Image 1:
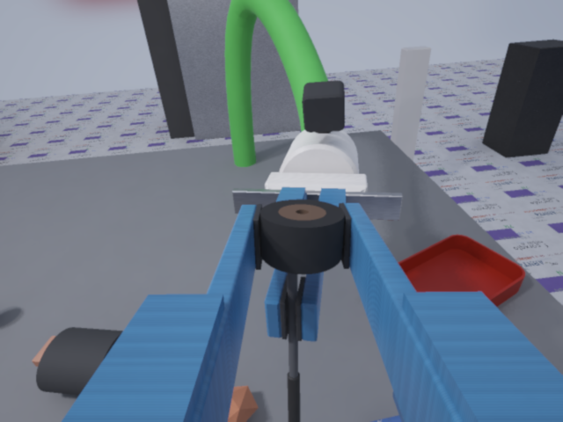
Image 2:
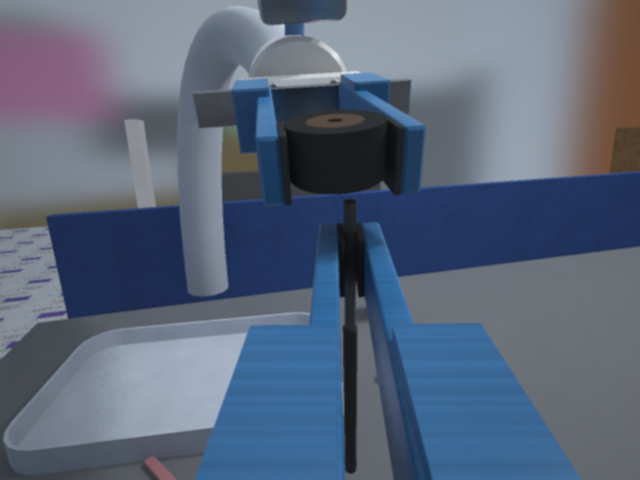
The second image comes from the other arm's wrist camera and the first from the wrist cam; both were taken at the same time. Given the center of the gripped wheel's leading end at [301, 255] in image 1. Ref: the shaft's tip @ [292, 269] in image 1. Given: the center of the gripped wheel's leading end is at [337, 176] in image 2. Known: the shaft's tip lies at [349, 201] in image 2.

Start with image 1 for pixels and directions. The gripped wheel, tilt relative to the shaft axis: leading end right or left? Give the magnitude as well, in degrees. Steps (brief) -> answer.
Leading end at [301, 255]
10 mm back along its center line: [301, 232]
If it were straight, that would be at [301, 232]
The difference has a component of 0.6 px right
At about 2.47 px/mm, that's 0.6 / 2.47 = 0.2 mm
Its tail end leans asin(0.2 / 10) = 1° that way, so its leading end points left
So: Left, 1°

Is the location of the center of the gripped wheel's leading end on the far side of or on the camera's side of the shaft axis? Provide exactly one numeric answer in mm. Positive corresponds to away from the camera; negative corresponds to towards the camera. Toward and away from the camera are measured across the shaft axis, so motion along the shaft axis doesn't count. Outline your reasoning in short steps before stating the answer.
Image 1: leading end at [301, 255], shaft at [292, 269]
Image 2: leading end at [337, 176], shaft at [349, 201]
Let g be the gap along the axis, d the offset away from image 1's camera, and s the offset to the right in image 1
s ≈ 3.8 mm
In image 1 it looks 5.9 mm out along the axis: 0.87 g + 0.49 d - 0.01 s = 5.9
In image 2 it looks 8.7 mm out along the axis: 0.91 g - 0.4 d - 0.07 s = 8.7
Solving: g = 8.5 mm, d = -3.0 mm
So: -3.0

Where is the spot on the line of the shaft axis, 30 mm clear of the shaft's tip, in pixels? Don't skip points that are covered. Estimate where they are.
[291, 203]

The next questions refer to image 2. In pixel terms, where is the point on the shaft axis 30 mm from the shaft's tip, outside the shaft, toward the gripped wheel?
[349, 113]

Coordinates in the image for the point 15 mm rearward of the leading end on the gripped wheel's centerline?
[335, 133]

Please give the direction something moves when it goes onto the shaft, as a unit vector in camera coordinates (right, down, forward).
[0.04, 0.88, 0.47]

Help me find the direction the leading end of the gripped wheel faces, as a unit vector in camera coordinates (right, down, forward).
[0.07, 0.88, 0.47]

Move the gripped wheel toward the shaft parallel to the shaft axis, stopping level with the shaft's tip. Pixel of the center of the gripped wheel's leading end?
[337, 199]

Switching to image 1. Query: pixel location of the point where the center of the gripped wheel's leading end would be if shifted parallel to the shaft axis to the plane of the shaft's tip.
[301, 273]

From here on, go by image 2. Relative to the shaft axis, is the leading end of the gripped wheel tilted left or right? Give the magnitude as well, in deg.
Right, 1°
